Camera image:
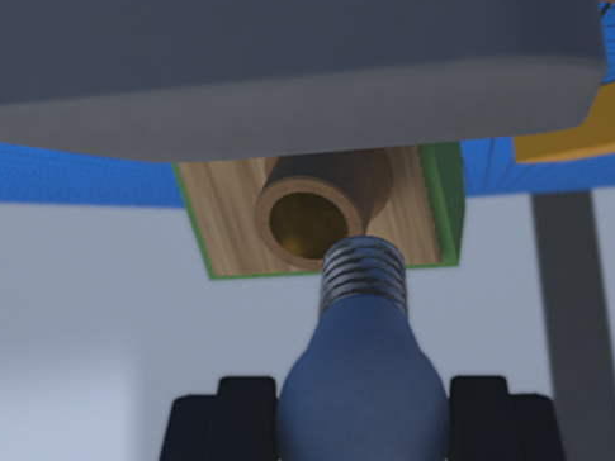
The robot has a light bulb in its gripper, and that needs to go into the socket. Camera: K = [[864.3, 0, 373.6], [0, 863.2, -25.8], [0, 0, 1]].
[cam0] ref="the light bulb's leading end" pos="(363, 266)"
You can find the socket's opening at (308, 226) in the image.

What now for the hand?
Tilt the light bulb's back end 10.6° left, pivoting on its leading end. Move the light bulb 9.4 mm left and 3.7 mm to the far side. Then guide it straight in.
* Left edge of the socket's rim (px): (269, 212)
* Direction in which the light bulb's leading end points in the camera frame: [-0.01, -0.39, 0.92]
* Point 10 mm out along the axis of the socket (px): (290, 271)
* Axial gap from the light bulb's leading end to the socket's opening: 8.5 mm
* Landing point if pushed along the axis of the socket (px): (374, 227)
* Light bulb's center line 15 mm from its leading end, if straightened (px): (341, 348)
